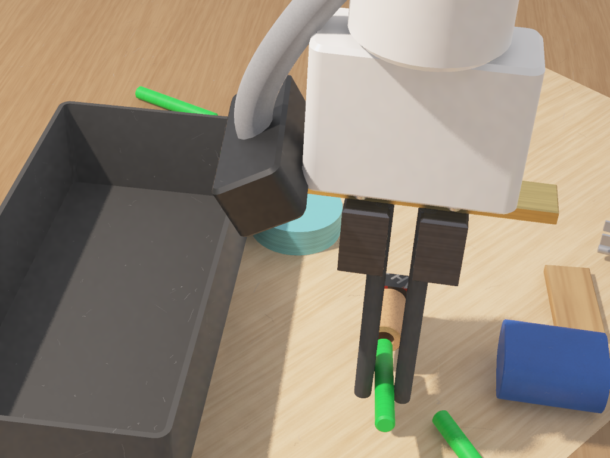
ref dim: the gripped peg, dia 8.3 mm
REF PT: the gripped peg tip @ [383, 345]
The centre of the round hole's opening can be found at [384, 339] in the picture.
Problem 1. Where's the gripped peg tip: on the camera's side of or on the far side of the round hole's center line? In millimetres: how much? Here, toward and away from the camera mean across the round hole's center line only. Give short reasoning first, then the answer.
Tip at [383, 345], round hole at [384, 339]
Gap along the axis ≈ 3.3 mm
Pushed straight in, it lands at [384, 340]
Its miss has a component of 0.8 px away from the camera
Scale that way ≈ 1.62 px/mm
Offset = 0.8 / 1.62 = 0.5 mm
So: 0.5 mm to the far side
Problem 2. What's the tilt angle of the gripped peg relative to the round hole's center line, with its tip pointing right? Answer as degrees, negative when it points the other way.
-5
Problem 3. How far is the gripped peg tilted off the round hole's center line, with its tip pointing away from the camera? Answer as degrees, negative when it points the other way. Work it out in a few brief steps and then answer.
Tip at [383, 345]
50 mm back along its center line: [384, 409]
If it were straight, that would be at [372, 427]
The difference has a component of 17.0 px towards the camera
At about 1.67 px/mm, that's 17.0 / 1.67 = 10.2 mm
Its rear end leans asin(10.2 / 50) = 12° that way, so its tip points away from the camera
So: +12
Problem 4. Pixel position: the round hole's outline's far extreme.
[383, 347]
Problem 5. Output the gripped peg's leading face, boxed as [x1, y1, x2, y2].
[376, 339, 390, 351]
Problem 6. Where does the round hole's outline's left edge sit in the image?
[373, 338]
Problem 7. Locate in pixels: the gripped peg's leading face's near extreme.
[384, 339]
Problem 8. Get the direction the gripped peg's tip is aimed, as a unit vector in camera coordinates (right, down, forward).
[0.06, -0.43, 0.90]
